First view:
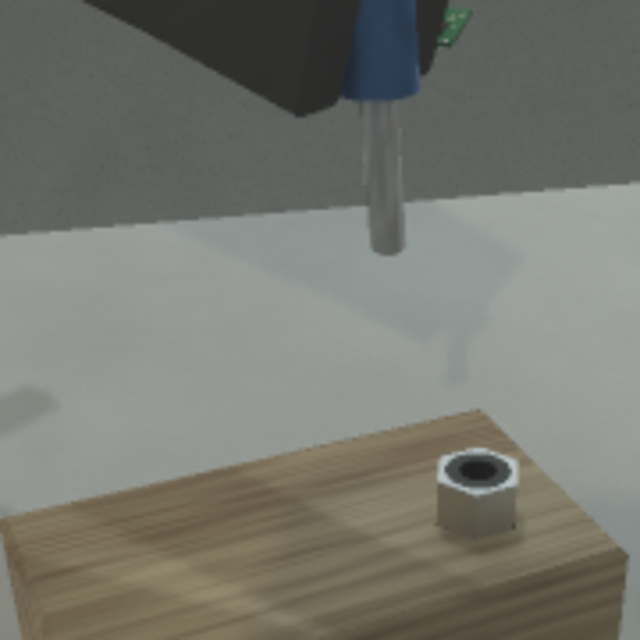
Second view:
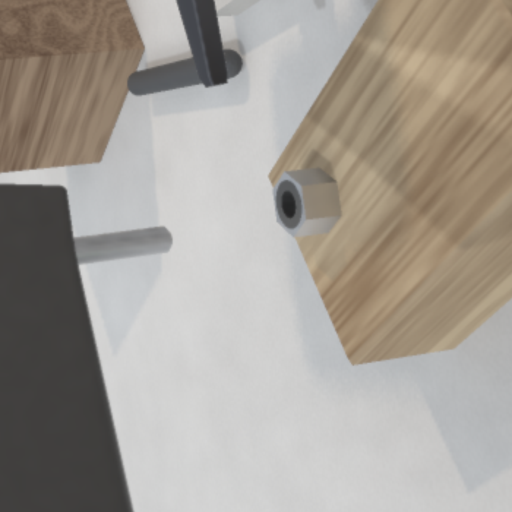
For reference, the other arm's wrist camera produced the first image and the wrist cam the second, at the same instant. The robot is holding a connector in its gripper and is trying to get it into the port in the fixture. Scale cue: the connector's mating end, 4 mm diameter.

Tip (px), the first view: [388, 251]
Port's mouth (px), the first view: [478, 470]
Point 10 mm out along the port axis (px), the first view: [481, 398]
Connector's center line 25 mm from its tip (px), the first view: [372, 20]
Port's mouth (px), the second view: [288, 204]
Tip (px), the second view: [168, 238]
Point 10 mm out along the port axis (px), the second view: [233, 211]
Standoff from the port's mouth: 2.65 cm
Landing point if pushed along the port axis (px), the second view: [327, 219]
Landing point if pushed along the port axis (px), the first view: [389, 453]
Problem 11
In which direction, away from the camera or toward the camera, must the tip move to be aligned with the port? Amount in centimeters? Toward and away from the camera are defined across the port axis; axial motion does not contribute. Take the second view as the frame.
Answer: Away, 1.09 cm
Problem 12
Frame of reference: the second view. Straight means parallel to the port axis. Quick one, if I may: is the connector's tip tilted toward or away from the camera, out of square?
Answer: Away
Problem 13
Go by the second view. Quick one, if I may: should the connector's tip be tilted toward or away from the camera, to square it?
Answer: Toward
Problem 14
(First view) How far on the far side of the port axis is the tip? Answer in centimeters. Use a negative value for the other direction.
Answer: 0.35
